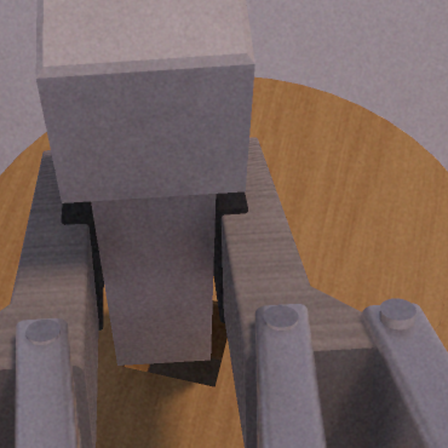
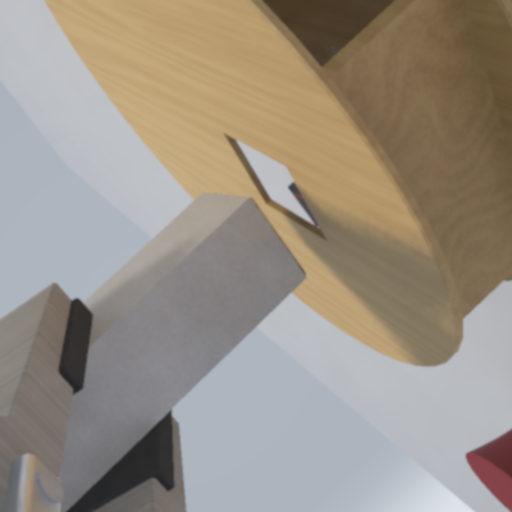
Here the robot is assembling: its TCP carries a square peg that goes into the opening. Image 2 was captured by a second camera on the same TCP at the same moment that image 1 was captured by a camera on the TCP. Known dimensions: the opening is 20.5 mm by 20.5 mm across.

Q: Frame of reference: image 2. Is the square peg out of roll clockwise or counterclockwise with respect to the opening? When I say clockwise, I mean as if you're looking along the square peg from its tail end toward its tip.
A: Counterclockwise

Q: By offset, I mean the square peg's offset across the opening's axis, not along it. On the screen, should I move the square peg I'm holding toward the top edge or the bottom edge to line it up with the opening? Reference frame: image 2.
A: top

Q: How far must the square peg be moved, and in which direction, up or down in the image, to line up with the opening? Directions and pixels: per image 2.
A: 4 mm up

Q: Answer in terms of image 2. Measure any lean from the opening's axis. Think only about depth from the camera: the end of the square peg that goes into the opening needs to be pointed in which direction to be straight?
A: Toward the camera
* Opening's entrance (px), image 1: (180, 335)
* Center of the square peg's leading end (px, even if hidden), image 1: (161, 321)
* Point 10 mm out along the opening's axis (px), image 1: (177, 311)
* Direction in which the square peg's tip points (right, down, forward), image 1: [0.06, 0.57, 0.82]
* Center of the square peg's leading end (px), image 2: (255, 231)
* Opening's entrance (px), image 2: (274, 186)
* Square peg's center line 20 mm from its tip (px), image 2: (181, 301)
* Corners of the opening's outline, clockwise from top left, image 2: (222, 132), (285, 166), (327, 241), (265, 203)
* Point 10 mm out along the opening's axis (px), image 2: (236, 221)
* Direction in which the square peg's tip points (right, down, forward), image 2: [0.72, -0.68, 0.15]
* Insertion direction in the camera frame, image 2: [0.73, -0.68, 0.05]
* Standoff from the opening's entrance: 8 mm
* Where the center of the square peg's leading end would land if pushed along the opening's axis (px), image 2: (287, 201)
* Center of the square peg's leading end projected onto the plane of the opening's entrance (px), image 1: (163, 340)
